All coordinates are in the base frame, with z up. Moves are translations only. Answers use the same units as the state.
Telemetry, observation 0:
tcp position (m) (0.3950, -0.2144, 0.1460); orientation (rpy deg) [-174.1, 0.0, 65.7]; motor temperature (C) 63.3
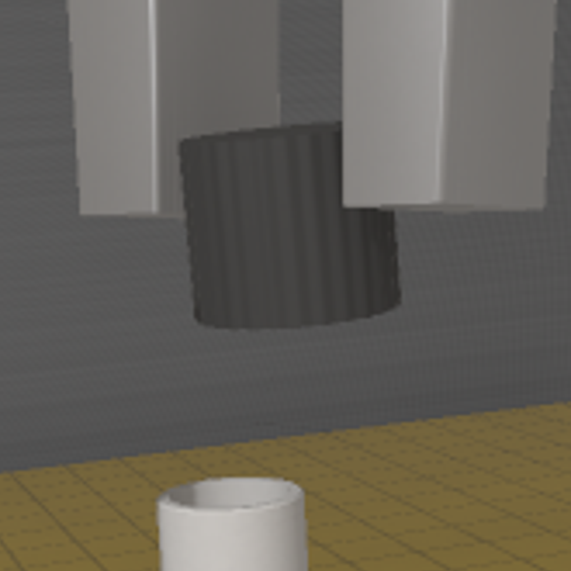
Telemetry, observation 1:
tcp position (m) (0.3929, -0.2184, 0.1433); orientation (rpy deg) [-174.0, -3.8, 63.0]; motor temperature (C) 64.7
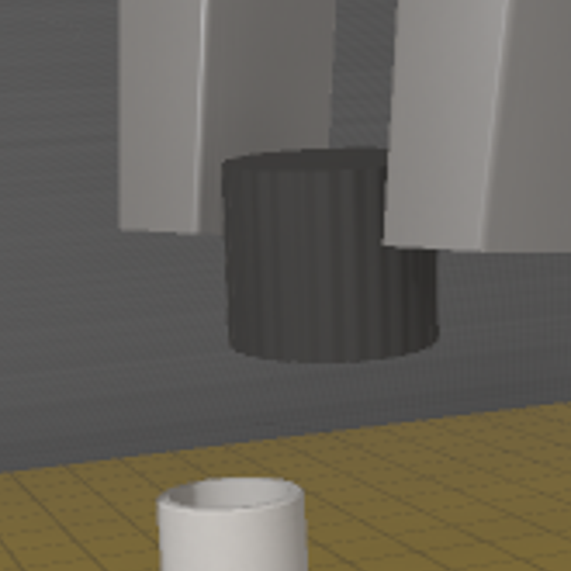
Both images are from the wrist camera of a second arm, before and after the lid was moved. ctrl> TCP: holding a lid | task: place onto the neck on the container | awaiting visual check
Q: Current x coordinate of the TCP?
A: 0.3929

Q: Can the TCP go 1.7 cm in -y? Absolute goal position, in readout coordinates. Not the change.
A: (0.3929, -0.2354, 0.1433)

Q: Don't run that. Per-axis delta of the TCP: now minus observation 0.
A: (-0.0021, -0.0040, -0.0027)
